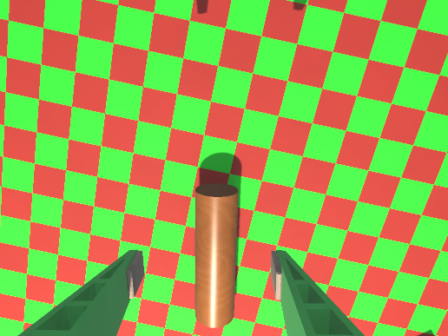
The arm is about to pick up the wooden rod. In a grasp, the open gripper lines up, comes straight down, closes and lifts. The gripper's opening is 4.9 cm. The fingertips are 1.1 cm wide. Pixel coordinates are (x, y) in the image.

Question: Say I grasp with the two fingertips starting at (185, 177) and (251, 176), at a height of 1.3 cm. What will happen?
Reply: The fingers miss it, and close on air.
